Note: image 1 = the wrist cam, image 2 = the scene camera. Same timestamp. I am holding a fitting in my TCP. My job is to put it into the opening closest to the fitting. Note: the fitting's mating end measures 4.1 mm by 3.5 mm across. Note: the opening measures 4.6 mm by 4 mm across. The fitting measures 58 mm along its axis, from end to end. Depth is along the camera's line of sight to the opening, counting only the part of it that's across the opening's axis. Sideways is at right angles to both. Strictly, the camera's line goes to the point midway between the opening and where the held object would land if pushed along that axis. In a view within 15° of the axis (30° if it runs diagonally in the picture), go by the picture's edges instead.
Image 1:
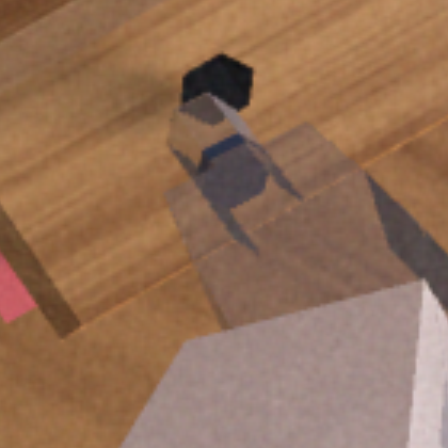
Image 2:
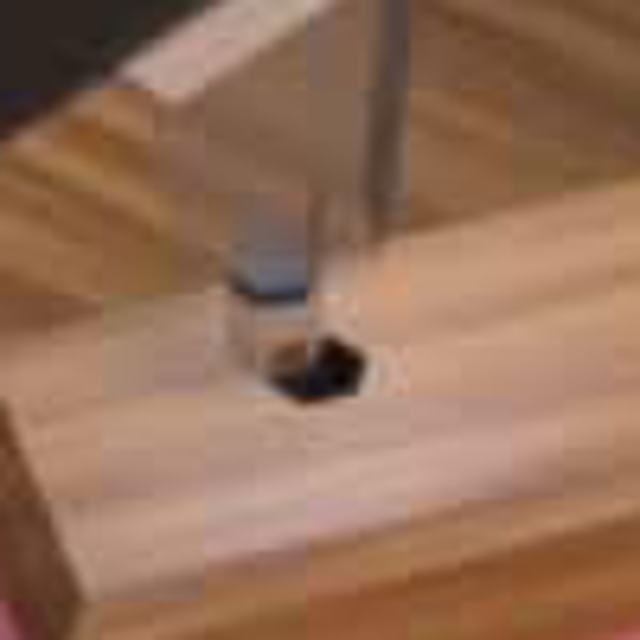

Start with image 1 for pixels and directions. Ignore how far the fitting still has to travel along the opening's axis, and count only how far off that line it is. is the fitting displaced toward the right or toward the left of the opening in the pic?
toward the left
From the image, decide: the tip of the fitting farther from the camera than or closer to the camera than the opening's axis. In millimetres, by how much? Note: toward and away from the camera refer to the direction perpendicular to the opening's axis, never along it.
0.0 mm
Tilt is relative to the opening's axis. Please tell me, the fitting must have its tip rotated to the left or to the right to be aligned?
To the right.
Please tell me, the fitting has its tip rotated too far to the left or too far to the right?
Too far to the left.
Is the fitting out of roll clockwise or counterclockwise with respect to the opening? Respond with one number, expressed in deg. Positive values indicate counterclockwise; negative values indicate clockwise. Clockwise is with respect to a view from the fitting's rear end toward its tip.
-7
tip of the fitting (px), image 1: (199, 124)
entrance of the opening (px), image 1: (217, 89)
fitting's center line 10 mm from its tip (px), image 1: (274, 227)
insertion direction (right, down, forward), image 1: [-0.38, -0.60, 0.70]
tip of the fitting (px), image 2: (274, 351)
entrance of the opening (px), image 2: (317, 370)
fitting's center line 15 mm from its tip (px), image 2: (272, 80)
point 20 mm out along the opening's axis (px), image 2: (287, 8)
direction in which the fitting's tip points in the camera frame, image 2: [0.03, 0.67, 0.74]
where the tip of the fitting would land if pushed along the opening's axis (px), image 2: (277, 382)
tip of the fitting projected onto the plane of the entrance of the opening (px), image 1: (188, 107)
